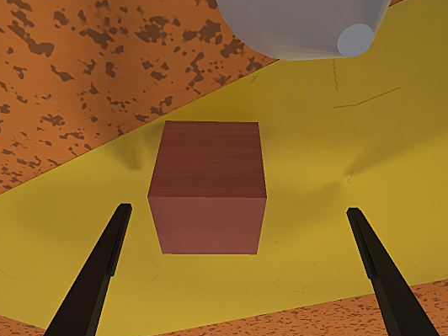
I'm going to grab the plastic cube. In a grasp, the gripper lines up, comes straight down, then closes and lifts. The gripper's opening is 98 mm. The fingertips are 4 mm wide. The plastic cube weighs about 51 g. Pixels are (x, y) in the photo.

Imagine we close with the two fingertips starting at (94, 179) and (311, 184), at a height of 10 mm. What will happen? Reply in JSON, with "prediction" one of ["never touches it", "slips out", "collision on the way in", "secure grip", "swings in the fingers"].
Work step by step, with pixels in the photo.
Way in: clear.
The fingers overlap it by 29 mm from their tips.
Width at the pads: 38 mm
Once gripped, the pads press on it head-on.
Weight: about 51 g
Center of mass: (210, 187), 8 mm horizontally from the middle of where it's gripped
The pads can hold that.
Answer: {"prediction": "secure grip"}
